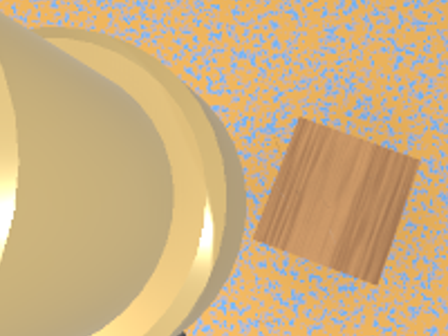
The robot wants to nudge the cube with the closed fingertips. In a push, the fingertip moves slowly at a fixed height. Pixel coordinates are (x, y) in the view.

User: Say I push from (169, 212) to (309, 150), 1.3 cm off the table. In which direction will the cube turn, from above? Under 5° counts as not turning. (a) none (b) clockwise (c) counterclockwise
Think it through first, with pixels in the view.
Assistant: In the view, it goes mostly right.
The center of mass is at (338, 201).
The push's line passes above the center of mass.
Pushing right, above the center of mass, turns it clockwise.
Answer: b
